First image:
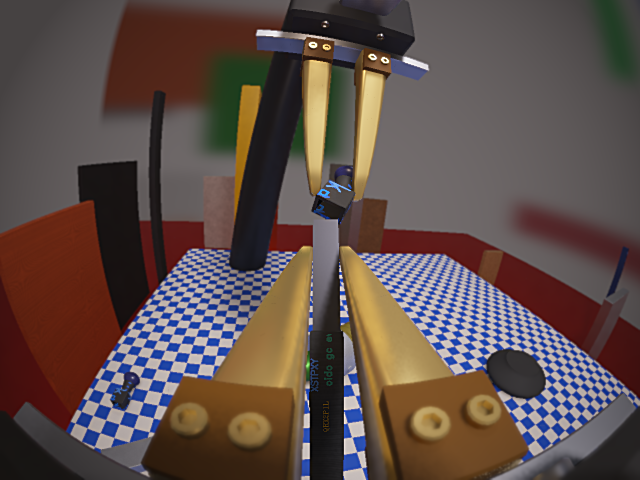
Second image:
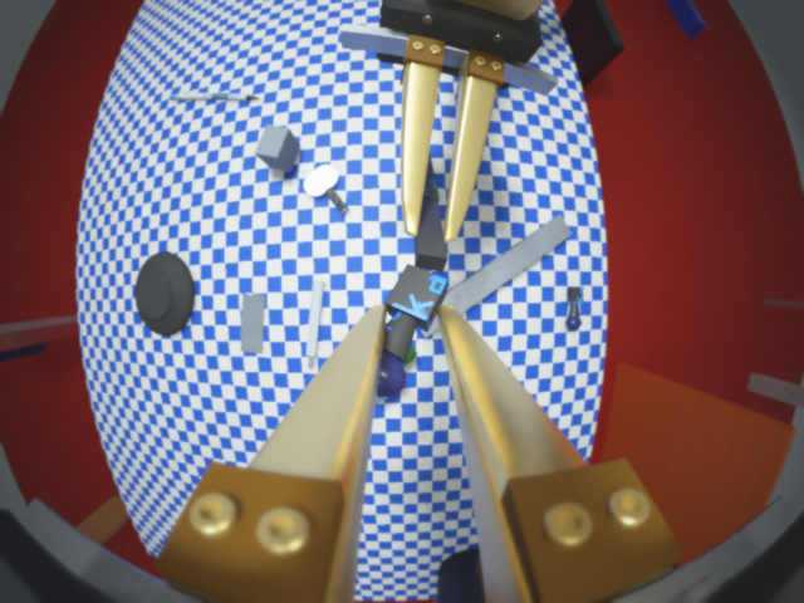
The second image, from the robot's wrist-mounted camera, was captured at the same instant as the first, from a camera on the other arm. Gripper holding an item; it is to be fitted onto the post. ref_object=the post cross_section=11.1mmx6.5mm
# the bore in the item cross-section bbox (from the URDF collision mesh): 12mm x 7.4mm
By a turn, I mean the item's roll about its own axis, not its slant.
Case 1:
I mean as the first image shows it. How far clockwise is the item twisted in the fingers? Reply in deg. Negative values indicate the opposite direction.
5.5
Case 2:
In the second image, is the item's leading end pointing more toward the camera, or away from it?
away
